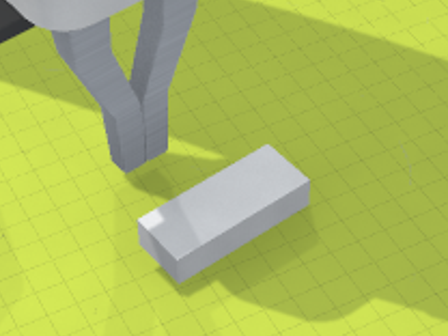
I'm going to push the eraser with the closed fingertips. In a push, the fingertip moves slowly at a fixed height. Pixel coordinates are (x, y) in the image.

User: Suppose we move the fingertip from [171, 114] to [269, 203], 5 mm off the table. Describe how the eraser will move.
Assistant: It slides, and turns clockwise by about 35° (seen from above).
